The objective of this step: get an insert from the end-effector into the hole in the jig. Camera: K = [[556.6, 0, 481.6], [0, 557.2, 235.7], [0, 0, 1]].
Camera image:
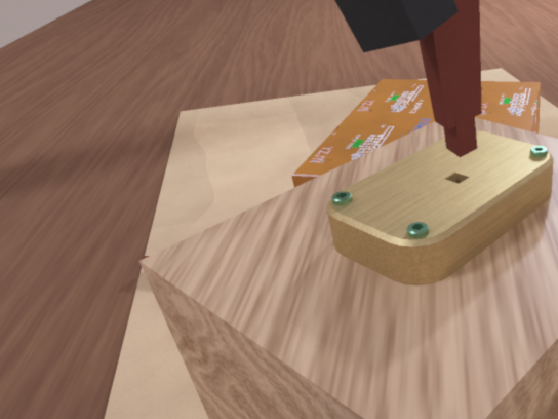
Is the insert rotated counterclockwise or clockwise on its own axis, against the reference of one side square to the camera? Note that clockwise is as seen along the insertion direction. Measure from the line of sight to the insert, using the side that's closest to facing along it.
Counterclockwise

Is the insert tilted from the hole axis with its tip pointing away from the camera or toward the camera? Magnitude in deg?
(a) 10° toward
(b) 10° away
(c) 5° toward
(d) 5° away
b

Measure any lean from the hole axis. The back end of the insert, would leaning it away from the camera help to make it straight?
Yes

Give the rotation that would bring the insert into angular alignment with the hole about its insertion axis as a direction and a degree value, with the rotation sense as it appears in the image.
anticlockwise 14 deg

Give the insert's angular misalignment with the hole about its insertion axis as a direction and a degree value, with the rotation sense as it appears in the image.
clockwise 14 deg

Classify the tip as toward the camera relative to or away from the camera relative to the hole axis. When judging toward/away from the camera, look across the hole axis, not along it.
Toward

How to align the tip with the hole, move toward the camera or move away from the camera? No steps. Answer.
Away

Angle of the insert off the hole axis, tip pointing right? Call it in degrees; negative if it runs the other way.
+3

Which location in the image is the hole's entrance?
[457, 177]

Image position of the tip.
[461, 148]

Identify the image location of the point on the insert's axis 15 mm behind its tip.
[453, 73]

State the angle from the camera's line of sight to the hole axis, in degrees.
63°

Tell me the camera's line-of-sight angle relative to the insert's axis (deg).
56°

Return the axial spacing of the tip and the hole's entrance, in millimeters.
24 mm

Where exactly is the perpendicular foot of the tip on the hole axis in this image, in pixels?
[452, 87]

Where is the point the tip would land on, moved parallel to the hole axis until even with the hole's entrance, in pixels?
[467, 255]
